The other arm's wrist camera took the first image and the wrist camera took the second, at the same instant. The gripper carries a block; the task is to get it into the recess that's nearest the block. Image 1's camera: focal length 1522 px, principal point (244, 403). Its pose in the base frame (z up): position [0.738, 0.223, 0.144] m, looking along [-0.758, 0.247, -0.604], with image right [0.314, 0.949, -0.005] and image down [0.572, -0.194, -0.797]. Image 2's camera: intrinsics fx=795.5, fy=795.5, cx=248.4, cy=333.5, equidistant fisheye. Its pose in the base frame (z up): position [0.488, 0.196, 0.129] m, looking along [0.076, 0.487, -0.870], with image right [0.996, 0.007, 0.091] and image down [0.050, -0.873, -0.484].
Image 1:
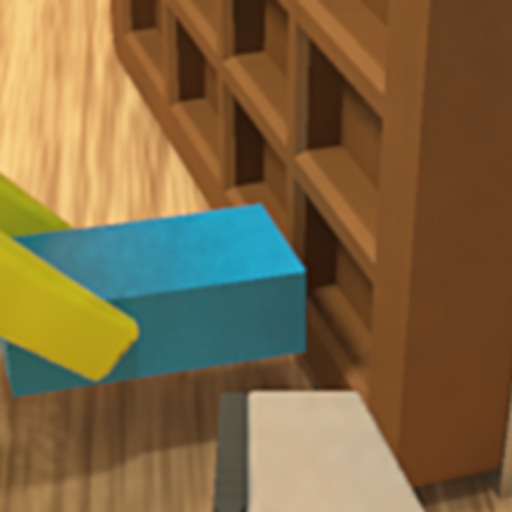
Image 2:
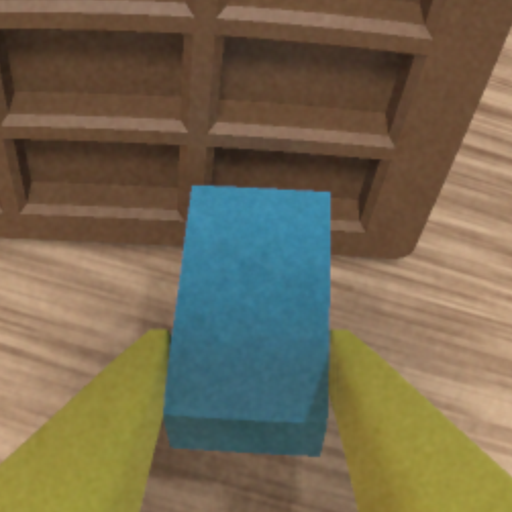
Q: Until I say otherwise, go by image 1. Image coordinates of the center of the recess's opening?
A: (329, 290)
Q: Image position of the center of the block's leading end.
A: (283, 275)
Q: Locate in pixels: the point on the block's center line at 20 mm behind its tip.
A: (182, 290)
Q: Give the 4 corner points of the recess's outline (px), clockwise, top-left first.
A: (296, 188), (369, 288), (363, 397), (295, 292)
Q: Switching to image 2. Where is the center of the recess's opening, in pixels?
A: (291, 191)
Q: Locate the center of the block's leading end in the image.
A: (260, 211)
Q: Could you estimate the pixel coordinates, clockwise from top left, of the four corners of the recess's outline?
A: (214, 152), (381, 165), (360, 227), (208, 217)
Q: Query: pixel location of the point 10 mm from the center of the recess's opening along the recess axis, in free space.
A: (292, 225)
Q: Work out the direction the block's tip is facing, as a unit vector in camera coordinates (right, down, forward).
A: [0.06, -0.87, 0.50]
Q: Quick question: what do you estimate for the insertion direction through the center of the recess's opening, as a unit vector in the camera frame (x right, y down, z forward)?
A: [0.01, -0.87, 0.49]
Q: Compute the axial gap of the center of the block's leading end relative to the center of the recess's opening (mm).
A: 7
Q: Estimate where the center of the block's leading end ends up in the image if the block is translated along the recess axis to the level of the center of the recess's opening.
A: (260, 189)
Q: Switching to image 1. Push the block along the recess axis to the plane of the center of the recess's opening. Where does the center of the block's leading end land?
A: (316, 269)
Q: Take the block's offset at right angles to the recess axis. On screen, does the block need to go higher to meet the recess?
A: No
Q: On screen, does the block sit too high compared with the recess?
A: Yes
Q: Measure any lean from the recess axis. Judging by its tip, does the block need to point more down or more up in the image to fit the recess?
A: up
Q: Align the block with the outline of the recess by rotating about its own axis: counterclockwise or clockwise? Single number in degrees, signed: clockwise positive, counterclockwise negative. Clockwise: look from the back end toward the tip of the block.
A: 5.2
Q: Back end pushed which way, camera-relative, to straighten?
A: Toward the camera.
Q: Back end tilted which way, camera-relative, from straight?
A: Away from the camera.
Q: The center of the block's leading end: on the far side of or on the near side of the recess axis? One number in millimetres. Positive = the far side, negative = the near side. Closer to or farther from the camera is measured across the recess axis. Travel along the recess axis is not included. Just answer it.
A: 6
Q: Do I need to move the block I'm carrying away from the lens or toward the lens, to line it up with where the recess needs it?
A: I need to move it toward the lens.
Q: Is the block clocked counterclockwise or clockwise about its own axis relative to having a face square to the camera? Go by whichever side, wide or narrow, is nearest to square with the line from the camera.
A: Clockwise
